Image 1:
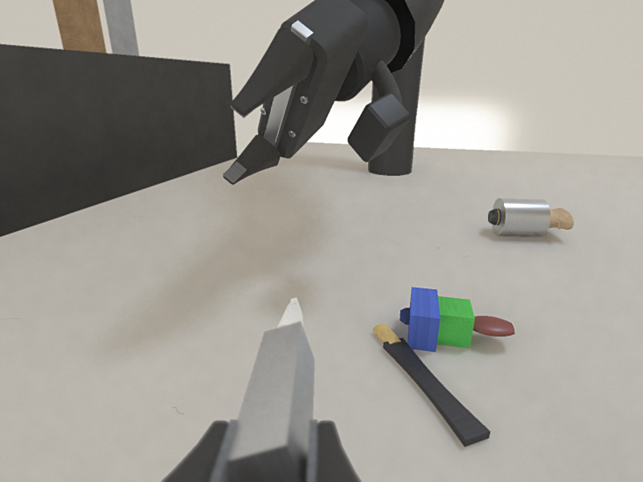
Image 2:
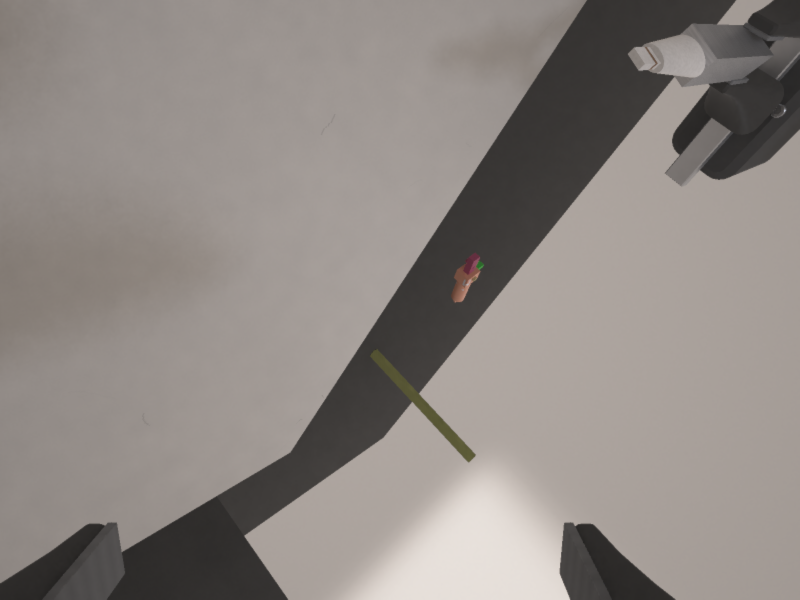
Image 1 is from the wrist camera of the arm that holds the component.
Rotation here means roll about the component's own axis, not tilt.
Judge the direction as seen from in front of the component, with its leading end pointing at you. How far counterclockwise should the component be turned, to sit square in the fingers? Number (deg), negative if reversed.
18
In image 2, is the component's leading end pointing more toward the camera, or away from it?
toward
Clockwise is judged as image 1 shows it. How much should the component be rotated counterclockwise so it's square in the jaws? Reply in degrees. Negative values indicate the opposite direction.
-18
